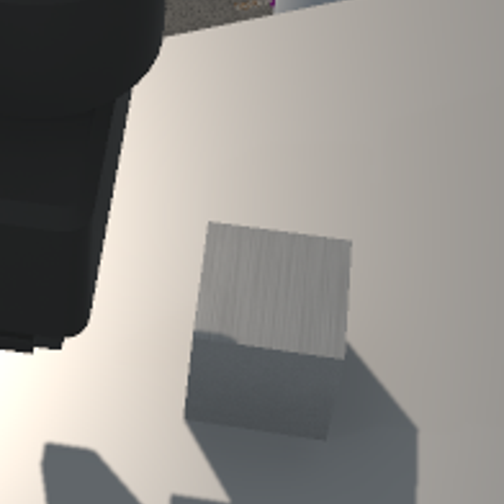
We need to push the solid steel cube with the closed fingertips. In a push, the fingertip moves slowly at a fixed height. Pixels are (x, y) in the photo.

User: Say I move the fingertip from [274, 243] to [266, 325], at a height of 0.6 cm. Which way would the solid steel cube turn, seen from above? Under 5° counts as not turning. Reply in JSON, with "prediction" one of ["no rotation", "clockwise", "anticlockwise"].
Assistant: {"prediction": "no rotation"}
